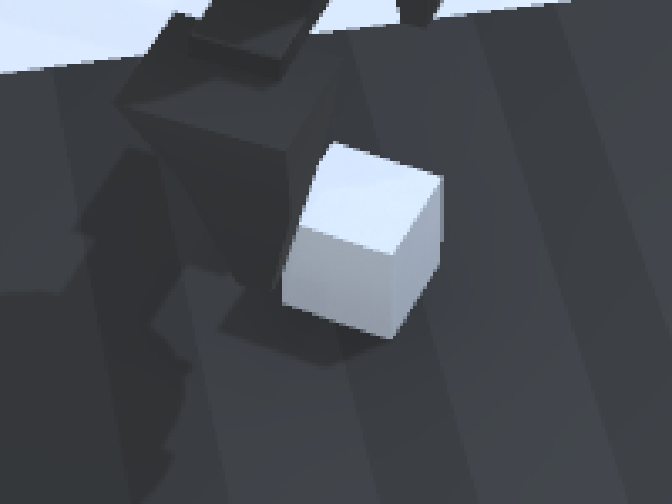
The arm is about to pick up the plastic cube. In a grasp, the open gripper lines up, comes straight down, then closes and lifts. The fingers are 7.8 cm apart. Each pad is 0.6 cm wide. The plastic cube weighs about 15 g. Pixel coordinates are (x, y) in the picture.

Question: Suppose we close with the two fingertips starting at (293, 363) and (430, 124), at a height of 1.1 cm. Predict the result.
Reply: It's held firmly, and lifts cleanly.
